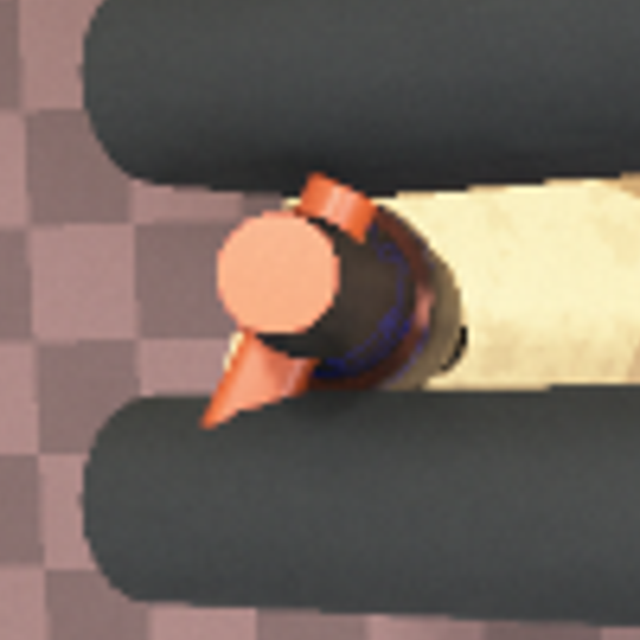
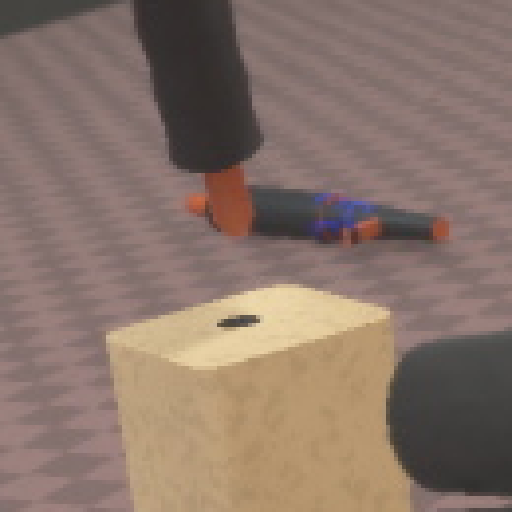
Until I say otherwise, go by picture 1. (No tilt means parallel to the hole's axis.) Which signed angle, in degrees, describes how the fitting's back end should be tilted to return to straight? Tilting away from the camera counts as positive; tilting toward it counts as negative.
+18°
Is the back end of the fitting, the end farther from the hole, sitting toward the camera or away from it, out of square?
Toward the camera
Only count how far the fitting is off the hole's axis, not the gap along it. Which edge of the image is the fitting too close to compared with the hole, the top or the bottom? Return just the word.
top
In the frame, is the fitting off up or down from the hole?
up
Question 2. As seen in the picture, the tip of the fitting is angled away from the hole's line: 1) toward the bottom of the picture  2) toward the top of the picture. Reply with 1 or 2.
1
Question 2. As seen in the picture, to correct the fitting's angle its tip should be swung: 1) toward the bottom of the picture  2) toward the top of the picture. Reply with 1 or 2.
2
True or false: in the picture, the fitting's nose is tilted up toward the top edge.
False
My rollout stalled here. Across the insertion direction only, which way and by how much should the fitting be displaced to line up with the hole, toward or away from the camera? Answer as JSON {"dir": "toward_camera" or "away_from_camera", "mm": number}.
{"dir": "away_from_camera", "mm": 1.2}
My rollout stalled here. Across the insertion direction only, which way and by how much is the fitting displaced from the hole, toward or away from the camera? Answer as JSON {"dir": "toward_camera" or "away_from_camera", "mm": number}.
{"dir": "toward_camera", "mm": 1.2}
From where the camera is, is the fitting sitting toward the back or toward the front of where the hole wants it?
front
